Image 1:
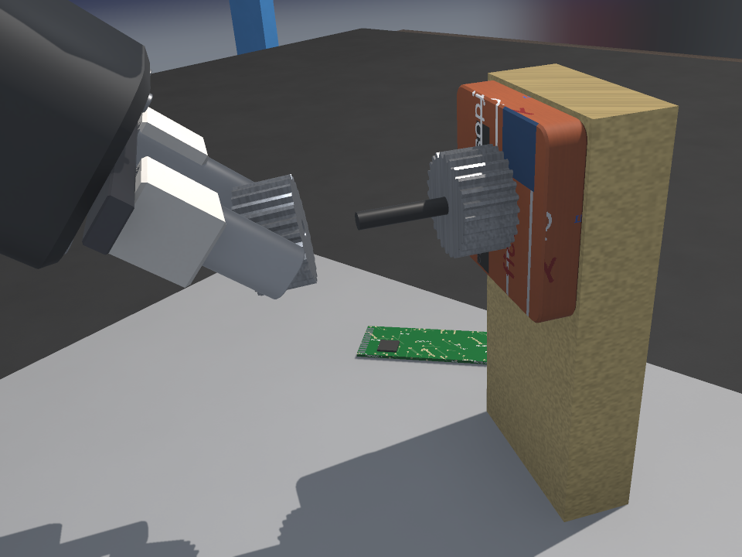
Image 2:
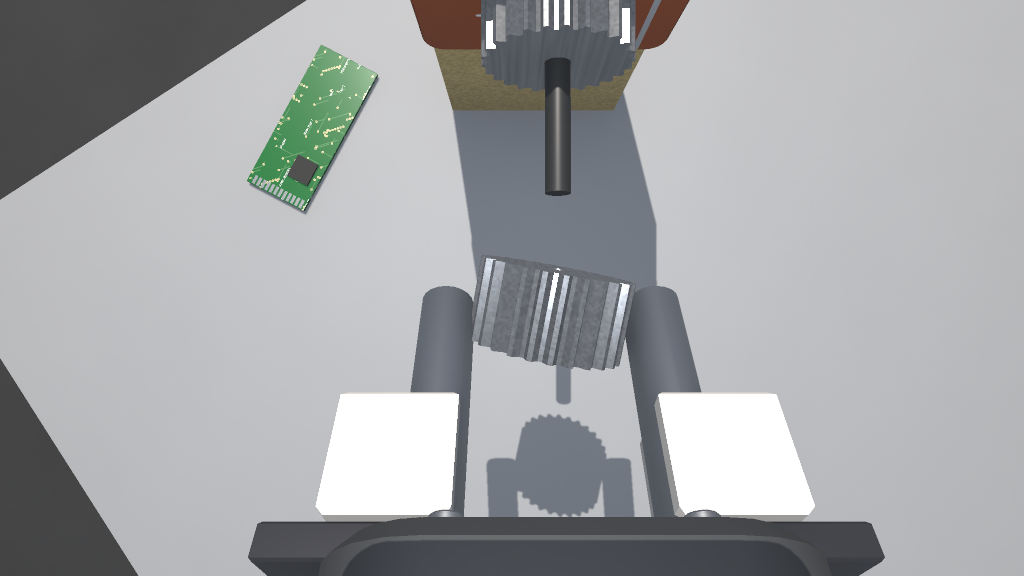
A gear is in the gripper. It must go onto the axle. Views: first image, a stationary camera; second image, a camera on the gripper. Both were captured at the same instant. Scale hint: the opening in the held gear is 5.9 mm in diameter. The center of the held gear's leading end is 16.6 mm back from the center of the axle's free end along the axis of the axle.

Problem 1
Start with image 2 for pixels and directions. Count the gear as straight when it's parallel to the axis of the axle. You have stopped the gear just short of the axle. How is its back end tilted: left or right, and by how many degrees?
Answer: Left, 11°

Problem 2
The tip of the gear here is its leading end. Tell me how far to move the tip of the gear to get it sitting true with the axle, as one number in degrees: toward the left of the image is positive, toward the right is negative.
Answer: 11°

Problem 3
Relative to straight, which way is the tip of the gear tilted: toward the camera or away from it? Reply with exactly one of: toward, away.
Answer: toward

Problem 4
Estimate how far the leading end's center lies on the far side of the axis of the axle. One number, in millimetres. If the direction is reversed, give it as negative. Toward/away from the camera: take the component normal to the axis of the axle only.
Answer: -1
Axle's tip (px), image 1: (357, 221)
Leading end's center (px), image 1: (304, 228)
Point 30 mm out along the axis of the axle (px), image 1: (260, 238)
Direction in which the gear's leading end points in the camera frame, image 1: [0.97, -0.22, -0.01]
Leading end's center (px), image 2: (558, 269)
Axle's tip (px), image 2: (558, 193)
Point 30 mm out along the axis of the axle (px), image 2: (558, 331)
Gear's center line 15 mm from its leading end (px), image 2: (545, 336)
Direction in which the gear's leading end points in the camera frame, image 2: [0.18, -0.98, -0.10]
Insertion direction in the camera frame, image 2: [0.00, -1.00, 0.03]
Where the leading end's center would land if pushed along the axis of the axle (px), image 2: (558, 192)
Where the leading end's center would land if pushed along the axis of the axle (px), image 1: (357, 219)

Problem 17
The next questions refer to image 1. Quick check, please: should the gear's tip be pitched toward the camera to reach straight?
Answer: No

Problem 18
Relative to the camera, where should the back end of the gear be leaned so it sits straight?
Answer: Toward the camera
